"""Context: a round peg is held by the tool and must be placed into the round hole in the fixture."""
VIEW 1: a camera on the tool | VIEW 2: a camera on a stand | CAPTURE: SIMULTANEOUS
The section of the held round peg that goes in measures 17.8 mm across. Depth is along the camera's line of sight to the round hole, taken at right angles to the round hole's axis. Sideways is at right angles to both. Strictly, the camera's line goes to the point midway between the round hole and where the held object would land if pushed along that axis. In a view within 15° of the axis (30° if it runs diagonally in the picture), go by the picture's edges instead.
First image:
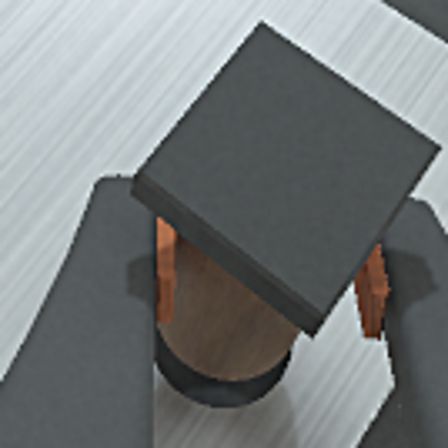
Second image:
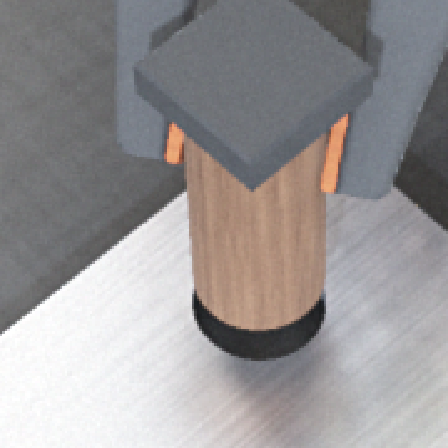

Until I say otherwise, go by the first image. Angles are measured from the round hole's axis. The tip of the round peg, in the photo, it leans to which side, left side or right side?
left
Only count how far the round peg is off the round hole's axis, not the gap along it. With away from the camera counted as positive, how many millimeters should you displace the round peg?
-0.8 mm
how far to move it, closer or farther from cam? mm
closer, 0.8 mm
